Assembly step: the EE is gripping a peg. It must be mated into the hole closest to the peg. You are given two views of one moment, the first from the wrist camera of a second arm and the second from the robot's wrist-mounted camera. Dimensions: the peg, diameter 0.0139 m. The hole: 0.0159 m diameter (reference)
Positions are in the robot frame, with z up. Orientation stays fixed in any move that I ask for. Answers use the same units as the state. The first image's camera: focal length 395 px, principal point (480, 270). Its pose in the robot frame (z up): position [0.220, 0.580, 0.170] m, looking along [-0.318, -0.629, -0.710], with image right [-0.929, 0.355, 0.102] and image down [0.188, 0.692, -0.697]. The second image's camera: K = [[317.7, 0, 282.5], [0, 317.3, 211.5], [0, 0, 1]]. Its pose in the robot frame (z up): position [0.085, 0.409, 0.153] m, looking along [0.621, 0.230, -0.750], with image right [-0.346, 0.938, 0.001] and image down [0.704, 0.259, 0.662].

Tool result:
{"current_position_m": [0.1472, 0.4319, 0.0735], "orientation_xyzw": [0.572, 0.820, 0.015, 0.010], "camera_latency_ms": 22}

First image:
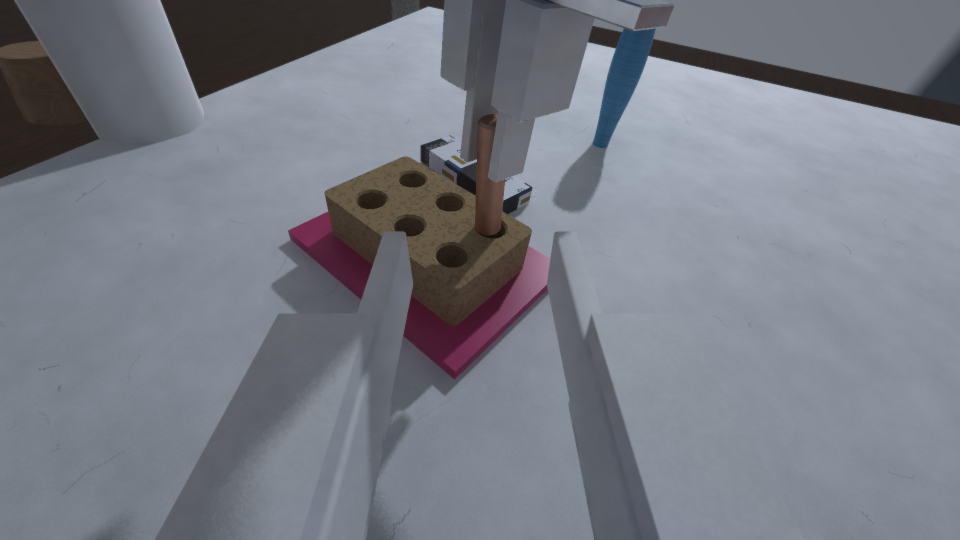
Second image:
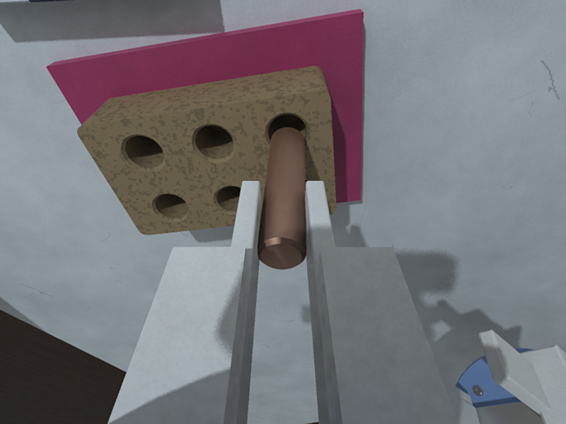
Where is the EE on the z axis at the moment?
0.0735 m
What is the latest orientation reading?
[0.572, 0.820, 0.015, 0.010]
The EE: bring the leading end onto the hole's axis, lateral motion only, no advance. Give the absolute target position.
[0.1446, 0.4308, 0.0735]
